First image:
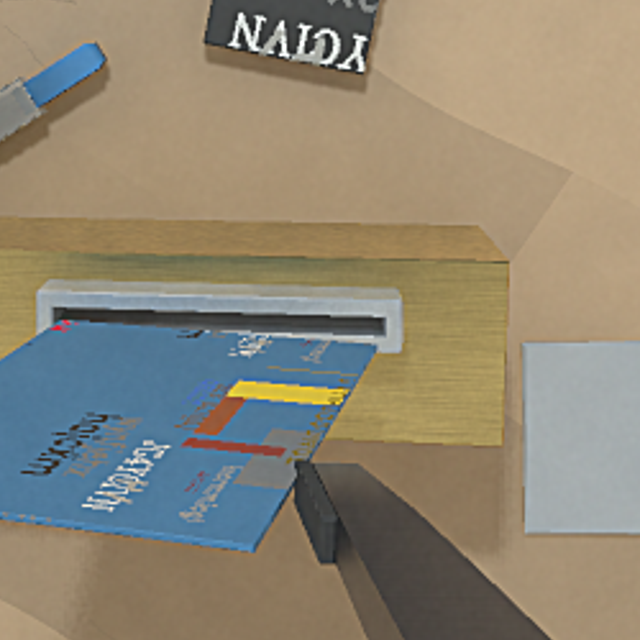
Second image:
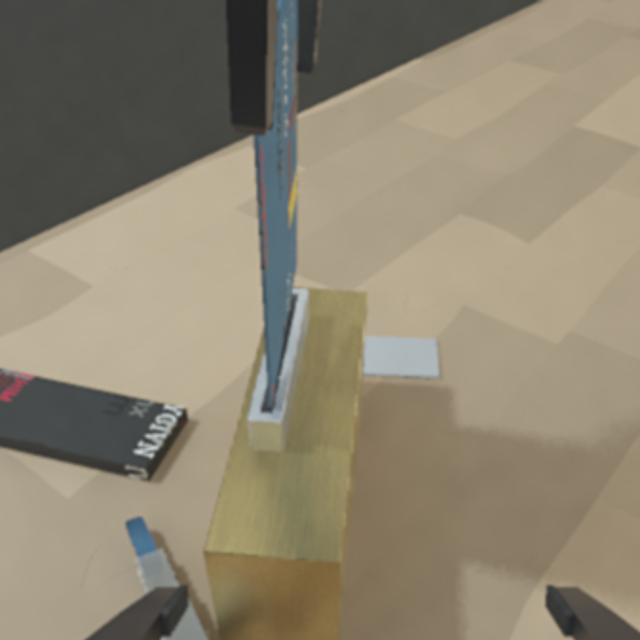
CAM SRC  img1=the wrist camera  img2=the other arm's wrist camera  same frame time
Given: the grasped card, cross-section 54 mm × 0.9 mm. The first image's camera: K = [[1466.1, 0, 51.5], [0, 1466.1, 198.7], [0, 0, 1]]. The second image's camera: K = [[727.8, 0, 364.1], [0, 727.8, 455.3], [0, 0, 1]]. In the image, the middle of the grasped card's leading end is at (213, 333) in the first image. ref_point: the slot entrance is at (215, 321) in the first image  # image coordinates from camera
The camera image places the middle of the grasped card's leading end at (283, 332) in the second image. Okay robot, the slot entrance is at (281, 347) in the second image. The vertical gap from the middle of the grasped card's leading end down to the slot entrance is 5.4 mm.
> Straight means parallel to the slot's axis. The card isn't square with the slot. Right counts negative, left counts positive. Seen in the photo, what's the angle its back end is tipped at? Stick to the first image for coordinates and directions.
11°

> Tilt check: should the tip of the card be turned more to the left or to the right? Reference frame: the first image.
left

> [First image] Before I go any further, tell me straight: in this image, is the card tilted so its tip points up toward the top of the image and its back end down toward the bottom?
Yes

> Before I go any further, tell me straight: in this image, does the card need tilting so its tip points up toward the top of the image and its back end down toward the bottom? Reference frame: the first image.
No

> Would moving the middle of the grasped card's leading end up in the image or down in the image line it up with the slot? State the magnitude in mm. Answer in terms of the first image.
up, 0.9 mm

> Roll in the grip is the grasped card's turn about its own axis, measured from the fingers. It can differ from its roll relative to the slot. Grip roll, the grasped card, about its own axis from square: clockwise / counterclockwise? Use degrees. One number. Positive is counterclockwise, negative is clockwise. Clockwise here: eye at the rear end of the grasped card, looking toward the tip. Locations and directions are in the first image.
1
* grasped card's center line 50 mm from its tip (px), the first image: (118, 423)
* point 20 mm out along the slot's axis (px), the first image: (207, 347)
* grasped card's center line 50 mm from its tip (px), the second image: (280, 181)
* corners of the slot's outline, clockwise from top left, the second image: (288, 292), (298, 293), (272, 413), (259, 412)
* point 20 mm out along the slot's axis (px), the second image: (278, 287)
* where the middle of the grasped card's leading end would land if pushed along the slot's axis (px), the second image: (284, 347)
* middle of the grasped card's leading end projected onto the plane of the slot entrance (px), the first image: (215, 327)

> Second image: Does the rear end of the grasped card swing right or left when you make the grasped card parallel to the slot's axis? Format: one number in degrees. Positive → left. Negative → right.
1
